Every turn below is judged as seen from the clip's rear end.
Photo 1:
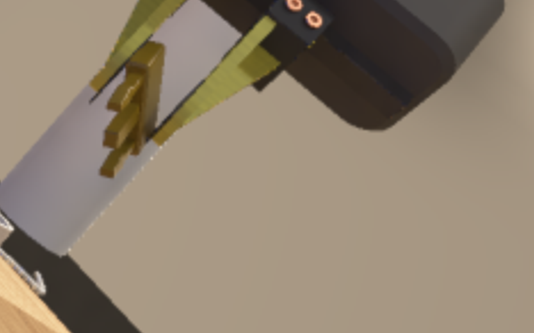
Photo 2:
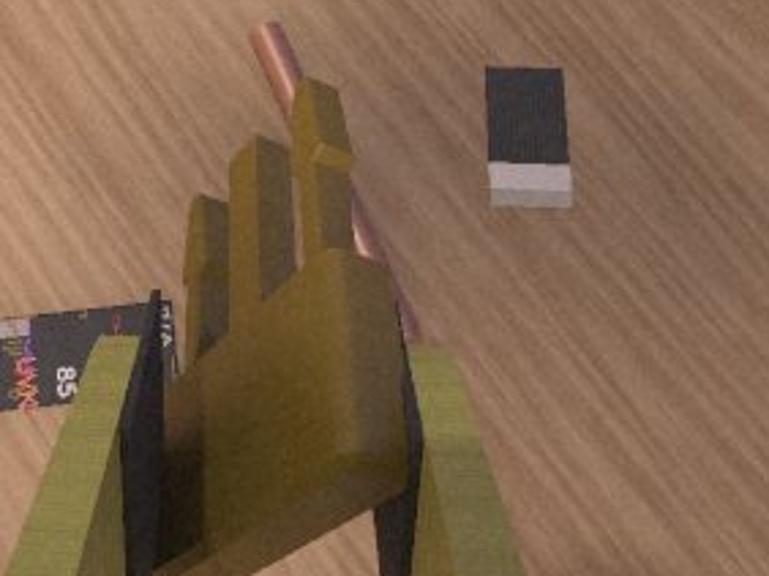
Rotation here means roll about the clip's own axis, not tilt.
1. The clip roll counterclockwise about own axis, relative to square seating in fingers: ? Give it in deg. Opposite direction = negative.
-32
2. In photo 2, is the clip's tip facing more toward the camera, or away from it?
away
